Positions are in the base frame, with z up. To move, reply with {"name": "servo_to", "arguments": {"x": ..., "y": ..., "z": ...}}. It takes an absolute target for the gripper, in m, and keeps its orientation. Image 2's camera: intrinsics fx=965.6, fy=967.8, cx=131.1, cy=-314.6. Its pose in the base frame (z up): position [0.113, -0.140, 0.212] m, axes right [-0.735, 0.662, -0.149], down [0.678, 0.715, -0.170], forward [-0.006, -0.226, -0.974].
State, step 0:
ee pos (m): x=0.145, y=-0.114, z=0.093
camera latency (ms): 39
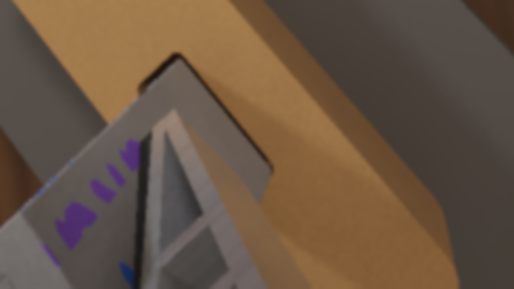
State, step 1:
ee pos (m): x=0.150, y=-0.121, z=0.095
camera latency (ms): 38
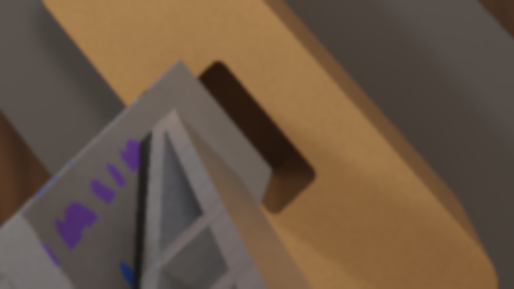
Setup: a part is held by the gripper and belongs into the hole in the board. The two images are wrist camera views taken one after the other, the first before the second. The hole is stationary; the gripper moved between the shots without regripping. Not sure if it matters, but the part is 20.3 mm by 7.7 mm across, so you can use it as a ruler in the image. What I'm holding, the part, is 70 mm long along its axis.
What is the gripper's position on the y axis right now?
-0.121

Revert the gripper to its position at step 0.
{"name": "servo_to", "arguments": {"x": 0.145, "y": -0.114, "z": 0.093}}

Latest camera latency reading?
38 ms

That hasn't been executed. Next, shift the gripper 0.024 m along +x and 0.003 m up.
{"name": "servo_to", "arguments": {"x": 0.174, "y": -0.121, "z": 0.098}}
